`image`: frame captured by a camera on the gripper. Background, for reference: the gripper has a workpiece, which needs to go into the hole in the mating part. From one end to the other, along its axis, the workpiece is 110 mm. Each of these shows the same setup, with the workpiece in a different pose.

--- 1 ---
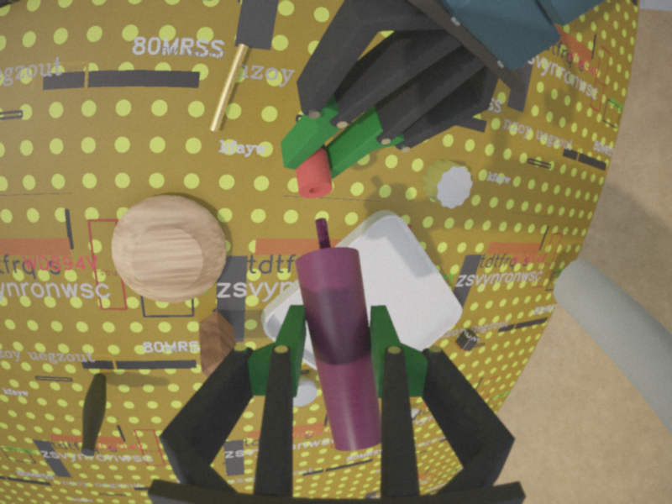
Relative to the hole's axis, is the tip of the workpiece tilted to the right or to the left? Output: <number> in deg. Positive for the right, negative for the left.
0
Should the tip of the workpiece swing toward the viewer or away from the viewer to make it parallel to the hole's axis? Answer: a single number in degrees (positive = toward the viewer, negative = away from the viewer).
0
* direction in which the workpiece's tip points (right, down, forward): [-0.17, -0.94, 0.29]

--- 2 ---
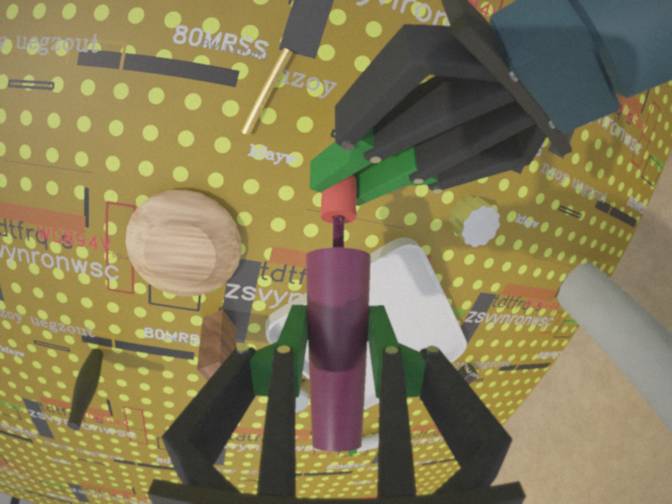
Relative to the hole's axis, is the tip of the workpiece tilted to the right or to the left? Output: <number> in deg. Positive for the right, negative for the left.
0
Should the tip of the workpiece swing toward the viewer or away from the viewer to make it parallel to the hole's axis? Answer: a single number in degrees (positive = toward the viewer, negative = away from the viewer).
0
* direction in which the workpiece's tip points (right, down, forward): [0.01, -0.96, 0.29]

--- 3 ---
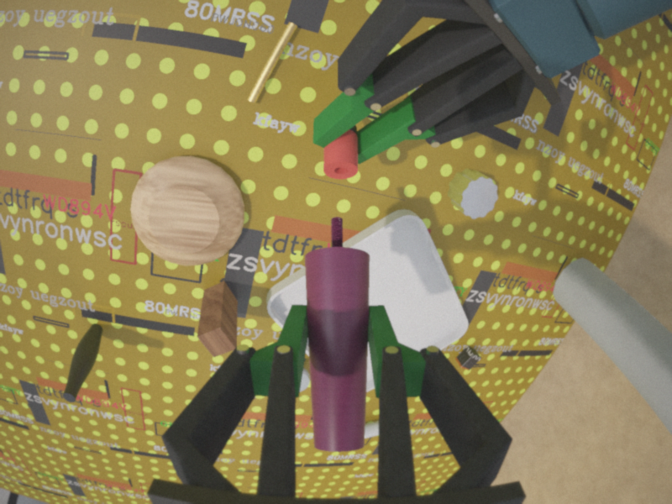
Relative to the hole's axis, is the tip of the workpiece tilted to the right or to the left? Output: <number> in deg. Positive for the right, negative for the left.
-1
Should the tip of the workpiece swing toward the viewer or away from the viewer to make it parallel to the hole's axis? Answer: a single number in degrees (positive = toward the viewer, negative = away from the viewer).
0
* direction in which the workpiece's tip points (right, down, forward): [-0.01, -0.95, 0.31]

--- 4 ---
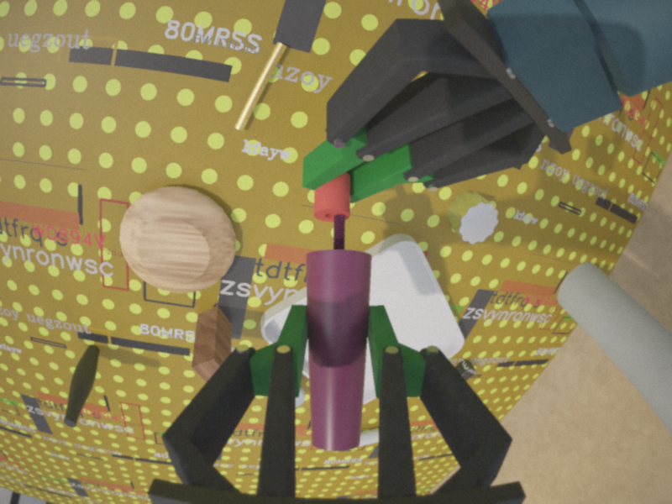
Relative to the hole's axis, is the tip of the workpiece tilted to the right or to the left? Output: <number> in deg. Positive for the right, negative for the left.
0
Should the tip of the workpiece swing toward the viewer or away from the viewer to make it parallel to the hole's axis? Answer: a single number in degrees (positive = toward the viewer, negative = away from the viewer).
-4
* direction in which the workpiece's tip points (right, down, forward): [0.02, -0.98, 0.20]

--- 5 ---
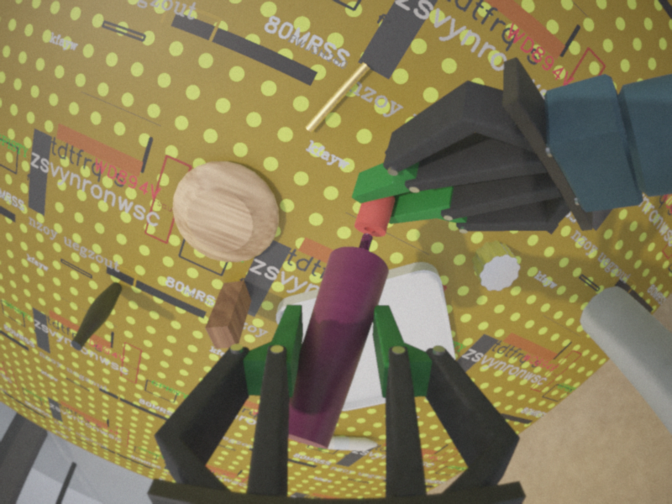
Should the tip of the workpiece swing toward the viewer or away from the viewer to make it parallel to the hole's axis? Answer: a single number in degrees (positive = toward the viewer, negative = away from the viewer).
19
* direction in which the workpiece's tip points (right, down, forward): [0.28, -0.77, 0.56]

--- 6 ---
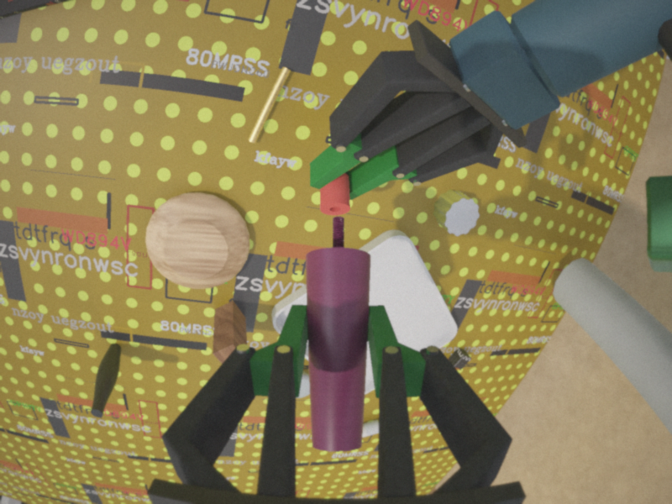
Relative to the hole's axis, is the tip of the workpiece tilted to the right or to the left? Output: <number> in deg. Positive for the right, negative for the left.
2
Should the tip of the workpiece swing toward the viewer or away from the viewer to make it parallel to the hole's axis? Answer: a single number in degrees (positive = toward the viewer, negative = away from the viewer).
-1
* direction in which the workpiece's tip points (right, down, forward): [0.01, -0.96, 0.29]

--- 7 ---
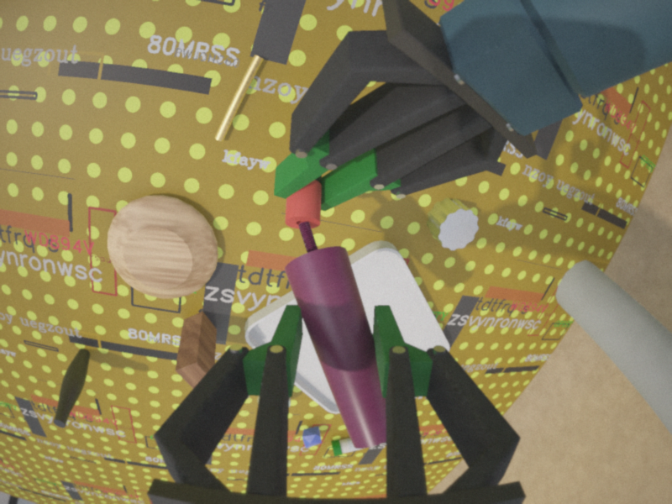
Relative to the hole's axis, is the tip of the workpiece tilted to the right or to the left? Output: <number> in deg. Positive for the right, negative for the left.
-19
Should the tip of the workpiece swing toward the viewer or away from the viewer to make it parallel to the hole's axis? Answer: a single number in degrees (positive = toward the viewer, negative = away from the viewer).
3
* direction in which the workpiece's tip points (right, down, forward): [-0.32, -0.90, 0.29]
